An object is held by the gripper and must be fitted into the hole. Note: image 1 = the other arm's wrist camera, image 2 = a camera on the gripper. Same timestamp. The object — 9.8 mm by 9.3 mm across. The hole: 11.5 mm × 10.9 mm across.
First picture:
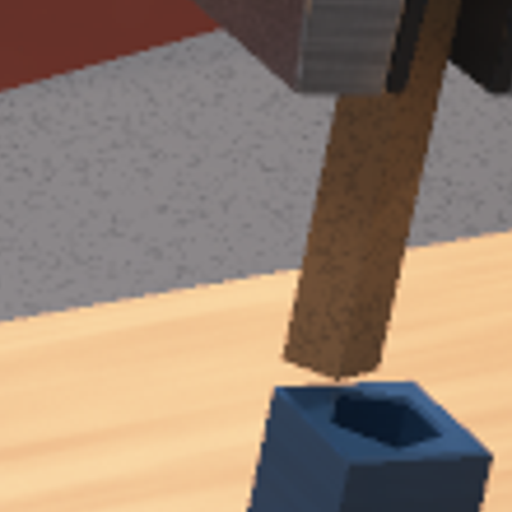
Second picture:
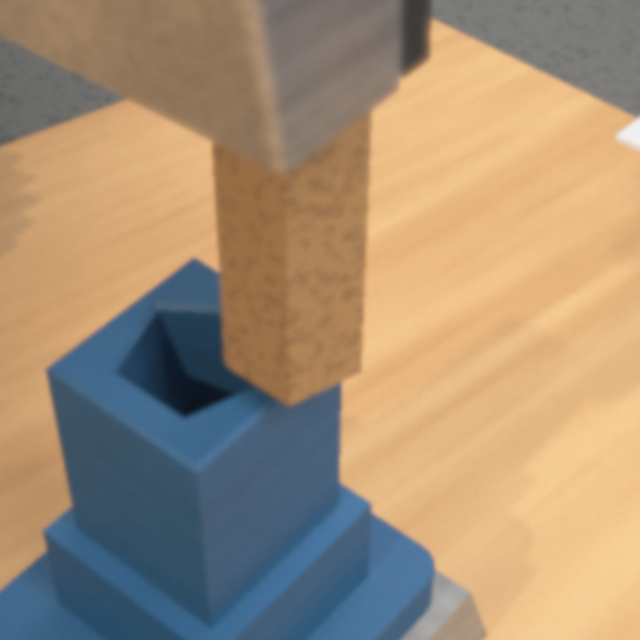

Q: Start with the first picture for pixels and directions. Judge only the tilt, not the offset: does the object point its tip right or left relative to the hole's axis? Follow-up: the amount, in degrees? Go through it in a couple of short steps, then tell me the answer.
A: Tip at (327, 358)
20 mm back along its center line: (368, 169)
If it were straight, that would be at (368, 169)
The difference has a component of 0.2 px left
At about 10.5 px/mm, that's 0.2 / 10.5 = 0.0 mm
Its tail end leans asin(0.0 / 20) = 0° that way
Answer: 0°

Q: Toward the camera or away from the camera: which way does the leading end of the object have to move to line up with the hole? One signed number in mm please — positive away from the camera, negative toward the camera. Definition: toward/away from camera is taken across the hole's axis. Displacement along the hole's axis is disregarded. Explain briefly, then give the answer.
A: The first picture: tip at (327, 358), hole at (383, 417)
The second picture: tip at (294, 352), hole at (195, 353)
Let g be the gap along the axis, d the offset away from the first picture's camera, and s the offset to the right in the first picture
s ≈ -6.5 mm
In the first picture it looks 4.4 mm out along the axis: 0.91 g + 0.41 d + 0.01 s = 4.4
In the second picture it looks -0.5 mm out along the axis: 0.69 g - 0.71 d - 0.11 s = -0.5
Solving: g = 2.9 mm, d = 4.5 mm
Answer: -4.5

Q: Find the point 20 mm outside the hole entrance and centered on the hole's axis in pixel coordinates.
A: (426, 227)

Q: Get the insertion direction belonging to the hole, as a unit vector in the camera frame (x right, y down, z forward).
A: [-0.18, 0.93, 0.31]

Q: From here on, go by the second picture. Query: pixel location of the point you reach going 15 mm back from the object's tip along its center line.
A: (293, 192)

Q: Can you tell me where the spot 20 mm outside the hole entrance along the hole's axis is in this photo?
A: (177, 140)

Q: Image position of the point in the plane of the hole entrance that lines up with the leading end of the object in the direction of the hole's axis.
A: (295, 379)

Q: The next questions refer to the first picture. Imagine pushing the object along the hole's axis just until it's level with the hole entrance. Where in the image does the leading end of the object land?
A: (321, 383)

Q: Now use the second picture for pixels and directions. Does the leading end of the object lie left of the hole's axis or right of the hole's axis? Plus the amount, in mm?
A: Right, 7.3 mm

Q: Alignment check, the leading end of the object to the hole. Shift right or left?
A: Left
